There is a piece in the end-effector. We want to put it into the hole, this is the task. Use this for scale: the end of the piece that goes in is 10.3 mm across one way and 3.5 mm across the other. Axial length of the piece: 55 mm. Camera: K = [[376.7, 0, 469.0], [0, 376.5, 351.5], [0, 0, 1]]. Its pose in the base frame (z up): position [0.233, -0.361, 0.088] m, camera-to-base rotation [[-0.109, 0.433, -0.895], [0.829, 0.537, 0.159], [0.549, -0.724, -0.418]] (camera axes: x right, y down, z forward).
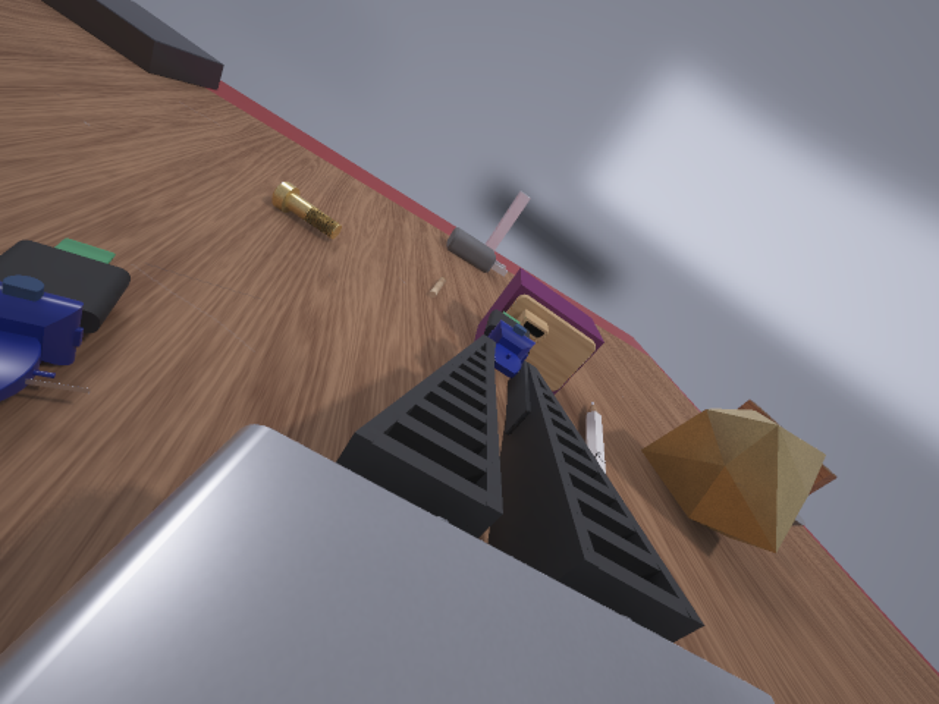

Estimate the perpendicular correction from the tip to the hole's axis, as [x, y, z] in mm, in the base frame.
[0.0, 13.0, 1.5]
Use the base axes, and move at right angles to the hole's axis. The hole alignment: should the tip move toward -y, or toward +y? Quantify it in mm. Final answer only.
13.0 mm +y
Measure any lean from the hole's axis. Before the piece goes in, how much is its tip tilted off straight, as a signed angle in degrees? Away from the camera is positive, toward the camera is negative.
+2°
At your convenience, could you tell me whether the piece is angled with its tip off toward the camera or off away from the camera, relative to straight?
Away
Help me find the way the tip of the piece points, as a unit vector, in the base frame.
[-1.00, 0.04, 0.00]
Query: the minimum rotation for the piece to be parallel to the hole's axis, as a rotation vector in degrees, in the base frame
[0, 0, 2]
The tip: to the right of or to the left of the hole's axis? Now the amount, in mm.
11.1 mm left
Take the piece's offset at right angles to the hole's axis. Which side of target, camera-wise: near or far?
Near.
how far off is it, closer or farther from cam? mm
closer, 7.0 mm
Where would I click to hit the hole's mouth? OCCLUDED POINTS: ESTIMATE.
x=533, y=330
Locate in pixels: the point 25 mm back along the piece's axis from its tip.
x=507, y=338
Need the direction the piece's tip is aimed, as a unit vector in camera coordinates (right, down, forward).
[0.14, -0.41, 0.90]
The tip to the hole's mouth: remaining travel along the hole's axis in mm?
1.6 mm
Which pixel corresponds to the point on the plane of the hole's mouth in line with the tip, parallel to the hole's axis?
x=510, y=318
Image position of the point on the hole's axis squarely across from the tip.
x=533, y=331
